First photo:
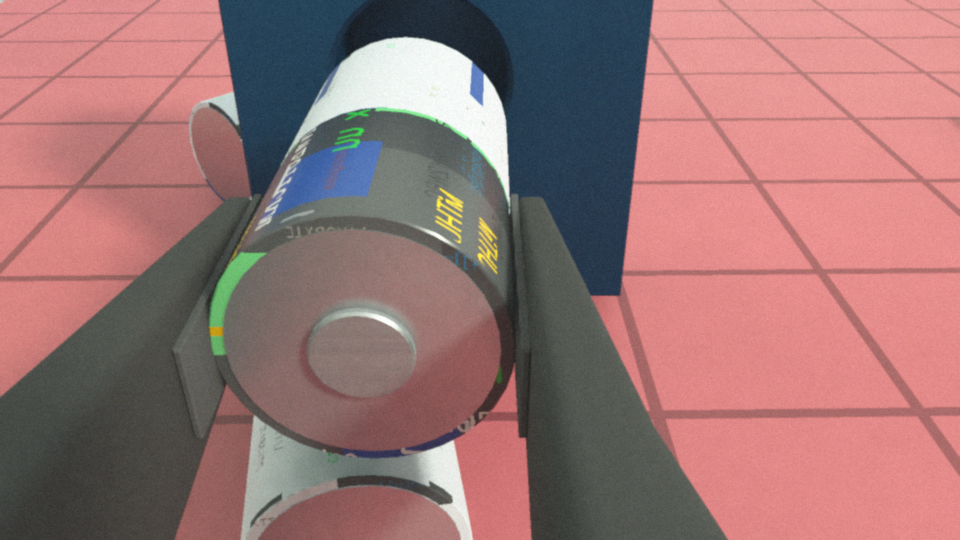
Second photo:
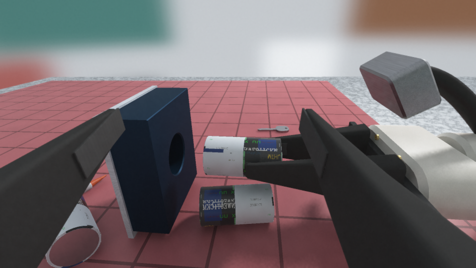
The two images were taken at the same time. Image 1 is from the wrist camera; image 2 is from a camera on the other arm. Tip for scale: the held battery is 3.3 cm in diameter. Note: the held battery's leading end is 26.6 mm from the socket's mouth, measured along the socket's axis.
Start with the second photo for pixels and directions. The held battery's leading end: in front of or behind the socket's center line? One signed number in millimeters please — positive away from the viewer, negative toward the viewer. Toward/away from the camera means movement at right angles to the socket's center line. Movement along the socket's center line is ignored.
0
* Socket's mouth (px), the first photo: (421, 82)
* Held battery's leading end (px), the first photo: (410, 132)
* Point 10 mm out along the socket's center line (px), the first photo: (417, 99)
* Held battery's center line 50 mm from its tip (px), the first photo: (375, 293)
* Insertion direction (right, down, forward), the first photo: [0.00, -0.53, 0.85]
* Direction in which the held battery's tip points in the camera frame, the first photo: [0.01, -0.53, 0.85]
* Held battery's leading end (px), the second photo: (207, 155)
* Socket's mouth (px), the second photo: (177, 154)
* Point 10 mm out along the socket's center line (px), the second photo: (188, 154)
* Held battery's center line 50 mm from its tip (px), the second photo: (266, 157)
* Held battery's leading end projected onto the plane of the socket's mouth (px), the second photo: (177, 154)
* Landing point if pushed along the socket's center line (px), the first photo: (420, 81)

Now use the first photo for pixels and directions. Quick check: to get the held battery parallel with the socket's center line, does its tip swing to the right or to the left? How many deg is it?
0°
